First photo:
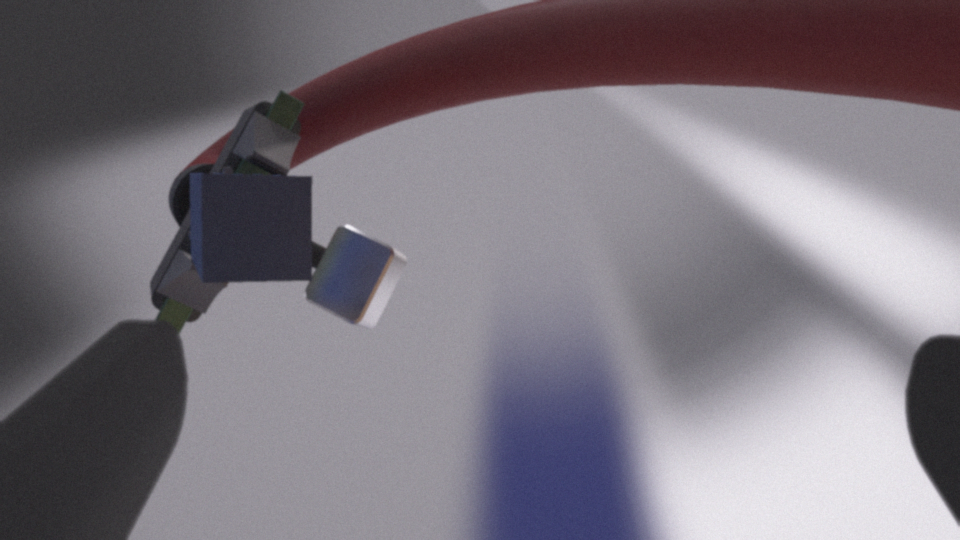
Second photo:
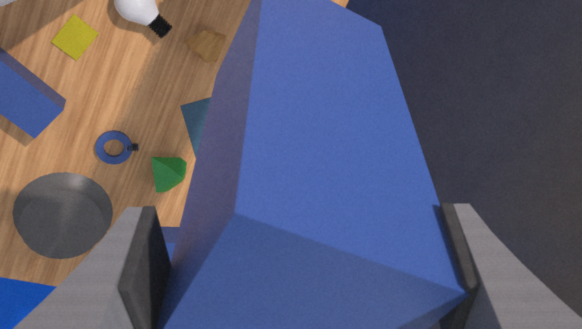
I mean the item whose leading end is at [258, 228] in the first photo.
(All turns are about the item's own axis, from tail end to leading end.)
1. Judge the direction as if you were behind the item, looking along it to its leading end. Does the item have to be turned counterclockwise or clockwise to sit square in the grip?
Counterclockwise
